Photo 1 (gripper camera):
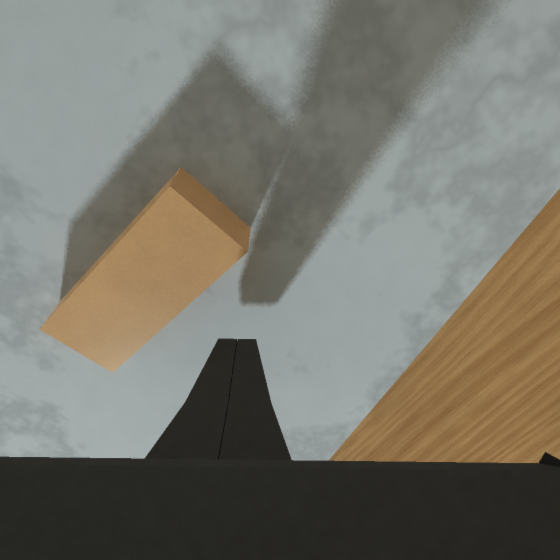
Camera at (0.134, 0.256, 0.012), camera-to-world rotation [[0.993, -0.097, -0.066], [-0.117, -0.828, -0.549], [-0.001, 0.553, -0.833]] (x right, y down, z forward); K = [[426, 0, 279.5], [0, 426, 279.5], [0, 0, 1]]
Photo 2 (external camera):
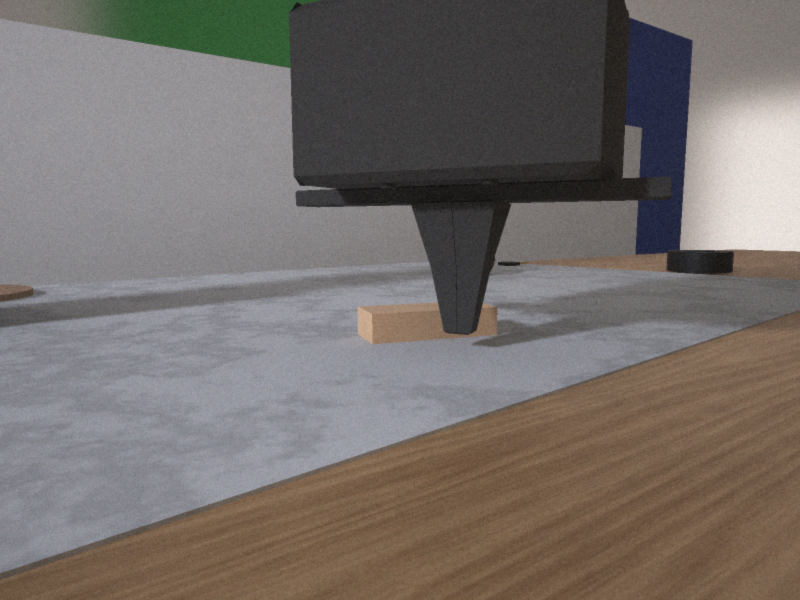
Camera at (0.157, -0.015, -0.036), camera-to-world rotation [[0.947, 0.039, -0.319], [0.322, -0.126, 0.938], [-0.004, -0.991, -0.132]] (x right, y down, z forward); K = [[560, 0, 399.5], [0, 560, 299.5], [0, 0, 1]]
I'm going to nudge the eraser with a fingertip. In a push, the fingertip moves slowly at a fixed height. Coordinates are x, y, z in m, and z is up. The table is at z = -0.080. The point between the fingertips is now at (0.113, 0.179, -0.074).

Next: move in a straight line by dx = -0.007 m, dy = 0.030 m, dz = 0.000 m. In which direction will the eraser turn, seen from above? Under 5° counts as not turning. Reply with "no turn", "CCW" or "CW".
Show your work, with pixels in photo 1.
The push goes from (237, 346) to (186, 254).
In photo 1, it goes mostly up.
The center of mass is at (143, 279).
The push's line passes right of the center of mass.
Pushing up, right of the center of mass, turns it counterclockwise.
Answer: CCW
